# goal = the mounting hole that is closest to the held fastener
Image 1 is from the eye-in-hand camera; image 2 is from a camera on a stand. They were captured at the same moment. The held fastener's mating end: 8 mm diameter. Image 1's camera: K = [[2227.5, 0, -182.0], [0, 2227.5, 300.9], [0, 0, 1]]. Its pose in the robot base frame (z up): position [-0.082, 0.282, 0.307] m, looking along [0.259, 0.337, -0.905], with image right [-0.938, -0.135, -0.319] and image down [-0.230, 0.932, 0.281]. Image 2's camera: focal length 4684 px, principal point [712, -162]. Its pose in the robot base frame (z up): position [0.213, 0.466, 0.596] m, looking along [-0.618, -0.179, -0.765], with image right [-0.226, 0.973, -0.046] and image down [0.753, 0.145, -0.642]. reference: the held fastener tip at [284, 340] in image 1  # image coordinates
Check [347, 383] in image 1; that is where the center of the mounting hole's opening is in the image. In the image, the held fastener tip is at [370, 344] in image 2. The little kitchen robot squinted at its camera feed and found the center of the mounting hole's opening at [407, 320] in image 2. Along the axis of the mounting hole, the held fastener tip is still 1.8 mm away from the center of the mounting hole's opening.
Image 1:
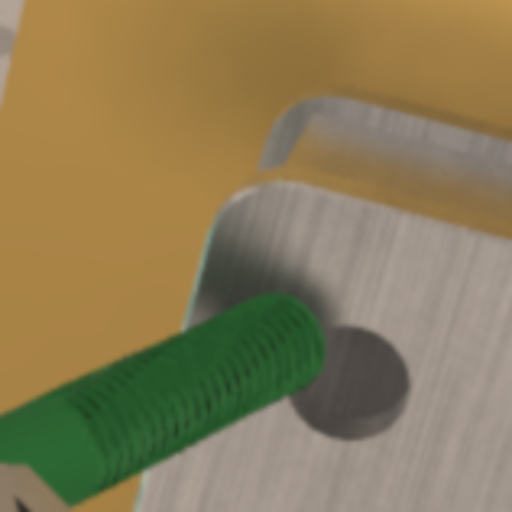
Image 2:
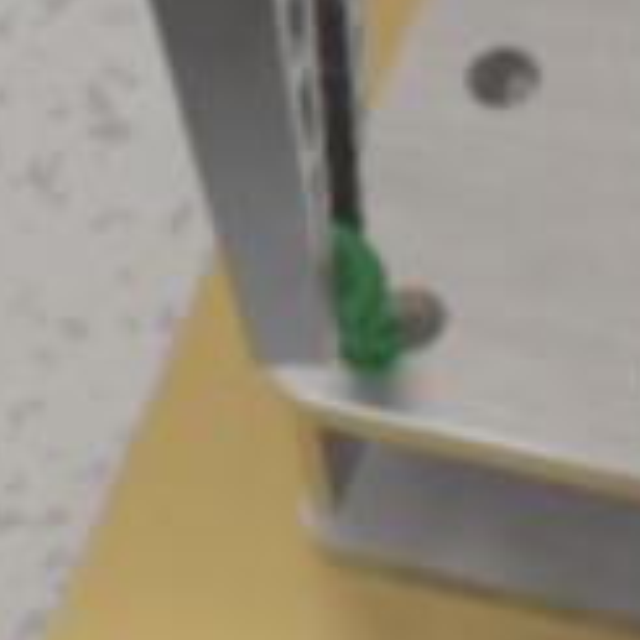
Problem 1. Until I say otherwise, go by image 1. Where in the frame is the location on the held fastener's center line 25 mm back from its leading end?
[78, 440]

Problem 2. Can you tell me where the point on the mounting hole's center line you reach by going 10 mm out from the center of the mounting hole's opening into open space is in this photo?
[333, 426]

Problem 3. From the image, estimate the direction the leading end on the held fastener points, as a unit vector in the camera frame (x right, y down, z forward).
[0.71, -0.27, 0.66]

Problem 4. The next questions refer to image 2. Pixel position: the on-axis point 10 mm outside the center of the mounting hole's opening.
[398, 271]

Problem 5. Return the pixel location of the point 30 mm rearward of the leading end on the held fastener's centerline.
[345, 310]

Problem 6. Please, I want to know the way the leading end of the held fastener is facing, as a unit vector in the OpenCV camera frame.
[0.02, 0.23, 0.97]

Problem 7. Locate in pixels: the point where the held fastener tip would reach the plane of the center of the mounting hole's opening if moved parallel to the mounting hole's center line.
[371, 352]

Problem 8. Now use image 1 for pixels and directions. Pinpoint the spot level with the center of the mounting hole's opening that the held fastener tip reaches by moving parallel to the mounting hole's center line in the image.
[287, 333]

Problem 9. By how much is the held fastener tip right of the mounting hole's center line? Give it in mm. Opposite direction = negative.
-5.6

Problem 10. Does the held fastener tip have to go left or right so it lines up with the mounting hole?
right

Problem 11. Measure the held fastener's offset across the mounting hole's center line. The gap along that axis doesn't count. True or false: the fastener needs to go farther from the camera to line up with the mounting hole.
True

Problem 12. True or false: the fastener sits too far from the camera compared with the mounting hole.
False

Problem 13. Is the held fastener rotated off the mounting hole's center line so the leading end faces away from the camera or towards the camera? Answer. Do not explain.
towards

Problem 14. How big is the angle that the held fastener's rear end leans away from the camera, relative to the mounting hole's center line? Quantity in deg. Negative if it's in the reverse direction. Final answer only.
11

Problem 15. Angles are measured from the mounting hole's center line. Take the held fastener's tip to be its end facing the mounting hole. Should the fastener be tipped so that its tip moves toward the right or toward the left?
Its tip should move toward the left.
